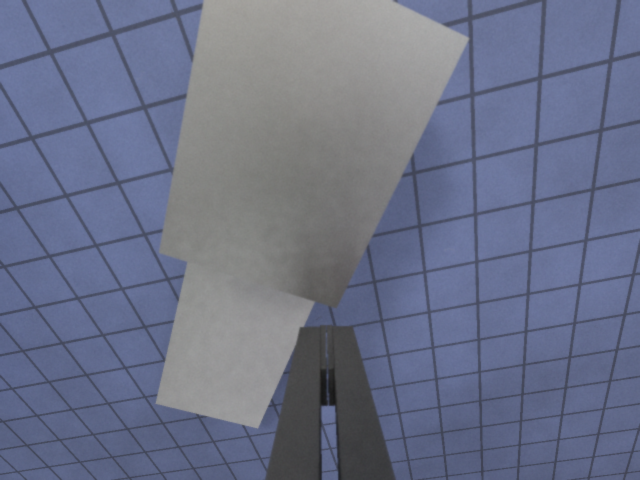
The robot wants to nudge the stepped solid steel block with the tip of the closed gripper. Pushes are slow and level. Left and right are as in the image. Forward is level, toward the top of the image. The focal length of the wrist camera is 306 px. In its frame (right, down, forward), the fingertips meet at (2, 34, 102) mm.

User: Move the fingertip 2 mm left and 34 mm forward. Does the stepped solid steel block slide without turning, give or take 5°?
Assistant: No.

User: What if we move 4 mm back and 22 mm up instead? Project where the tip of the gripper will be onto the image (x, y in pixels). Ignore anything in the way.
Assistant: (327, 413)

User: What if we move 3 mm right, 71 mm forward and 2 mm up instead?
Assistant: (343, 112)
